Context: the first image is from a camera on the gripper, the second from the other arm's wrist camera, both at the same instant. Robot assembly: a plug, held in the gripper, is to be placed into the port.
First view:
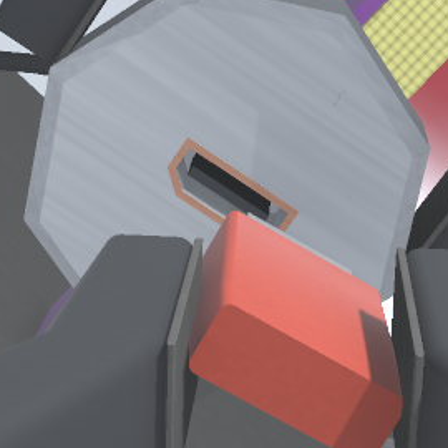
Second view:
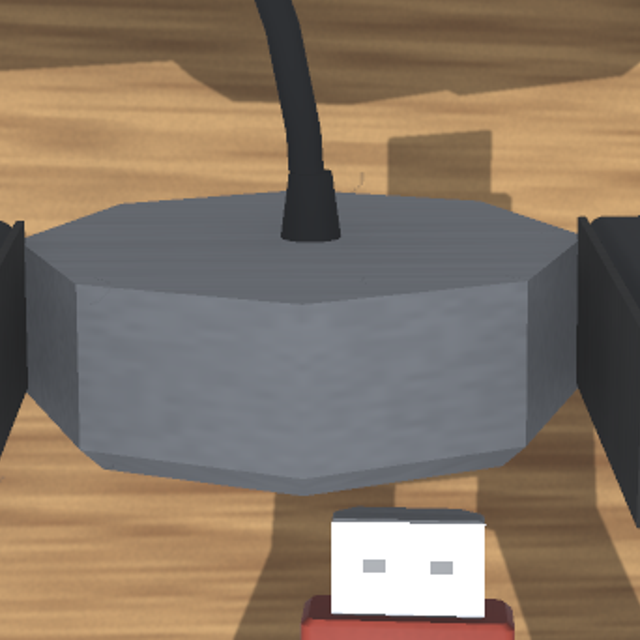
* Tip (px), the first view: [290, 256]
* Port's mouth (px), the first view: [228, 197]
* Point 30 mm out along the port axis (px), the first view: [212, 276]
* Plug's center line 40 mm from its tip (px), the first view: [296, 365]
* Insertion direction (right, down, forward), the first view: [-0.02, -0.28, 0.96]
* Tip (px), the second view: [408, 513]
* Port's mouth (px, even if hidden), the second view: [311, 406]
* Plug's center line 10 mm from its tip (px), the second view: [407, 619]
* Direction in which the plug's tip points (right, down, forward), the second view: [0.00, -1.00, -0.06]
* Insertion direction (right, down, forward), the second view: [-0.01, -0.99, -0.13]
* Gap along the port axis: 10.0 mm
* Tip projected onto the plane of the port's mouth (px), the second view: [408, 408]
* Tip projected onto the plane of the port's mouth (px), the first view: [291, 231]
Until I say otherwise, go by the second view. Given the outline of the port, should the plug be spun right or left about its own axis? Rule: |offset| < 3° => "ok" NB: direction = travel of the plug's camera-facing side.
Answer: Right
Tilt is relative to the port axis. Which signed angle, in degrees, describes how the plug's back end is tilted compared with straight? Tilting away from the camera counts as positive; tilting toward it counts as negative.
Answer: -4°
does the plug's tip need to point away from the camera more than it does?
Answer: no
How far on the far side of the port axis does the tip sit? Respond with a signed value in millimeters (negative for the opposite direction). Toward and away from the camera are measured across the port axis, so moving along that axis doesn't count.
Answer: -0.5
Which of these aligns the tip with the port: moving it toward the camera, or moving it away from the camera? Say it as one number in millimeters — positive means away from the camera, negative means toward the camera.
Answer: 0.5
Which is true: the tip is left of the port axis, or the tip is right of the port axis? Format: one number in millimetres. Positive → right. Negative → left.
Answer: 8.9
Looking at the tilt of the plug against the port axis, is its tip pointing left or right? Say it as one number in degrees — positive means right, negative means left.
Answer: 0
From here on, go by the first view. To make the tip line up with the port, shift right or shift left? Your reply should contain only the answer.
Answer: Left
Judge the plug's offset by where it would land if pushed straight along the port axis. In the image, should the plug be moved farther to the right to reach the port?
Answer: No
